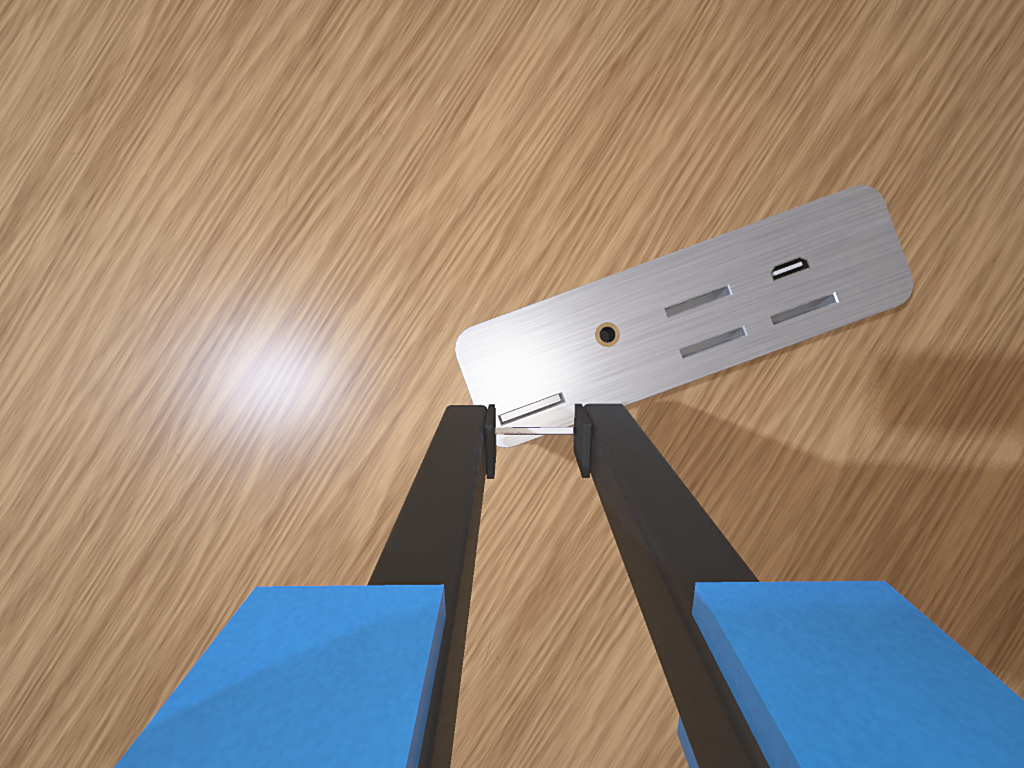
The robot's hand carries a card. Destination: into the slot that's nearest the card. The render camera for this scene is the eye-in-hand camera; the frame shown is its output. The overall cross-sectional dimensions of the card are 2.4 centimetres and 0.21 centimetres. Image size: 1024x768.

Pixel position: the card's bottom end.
(541, 432)
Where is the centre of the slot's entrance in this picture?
(531, 408)
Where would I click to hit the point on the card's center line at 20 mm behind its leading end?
(537, 431)
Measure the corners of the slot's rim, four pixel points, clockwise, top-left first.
(498, 416), (561, 393), (564, 401), (501, 424)
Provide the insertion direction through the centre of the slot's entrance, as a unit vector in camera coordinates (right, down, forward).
[0.00, 0.00, 1.00]
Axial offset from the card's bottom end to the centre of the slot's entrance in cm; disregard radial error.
Hard to tell when looking along the axis: about 0.00 to 1.10 cm. A look from the side would settle it.
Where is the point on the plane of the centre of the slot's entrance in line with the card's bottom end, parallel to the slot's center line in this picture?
(541, 431)
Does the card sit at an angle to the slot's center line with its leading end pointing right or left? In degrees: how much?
8 degrees right
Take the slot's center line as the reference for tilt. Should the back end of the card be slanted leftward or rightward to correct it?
It should be slanted rightward.
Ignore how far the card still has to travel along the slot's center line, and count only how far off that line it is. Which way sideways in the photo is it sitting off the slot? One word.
right
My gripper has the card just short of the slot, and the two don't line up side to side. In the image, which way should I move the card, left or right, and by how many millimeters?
Left, 3.6 mm
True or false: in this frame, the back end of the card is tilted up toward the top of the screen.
True
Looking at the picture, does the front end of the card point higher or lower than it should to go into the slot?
lower
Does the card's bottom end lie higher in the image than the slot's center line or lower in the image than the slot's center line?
Lower
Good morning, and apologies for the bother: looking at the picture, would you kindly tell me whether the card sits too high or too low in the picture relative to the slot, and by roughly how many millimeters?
Too low, by 8.6 mm
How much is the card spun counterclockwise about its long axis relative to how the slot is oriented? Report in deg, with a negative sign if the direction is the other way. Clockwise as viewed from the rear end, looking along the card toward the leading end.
-20
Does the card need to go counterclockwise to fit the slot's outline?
Yes
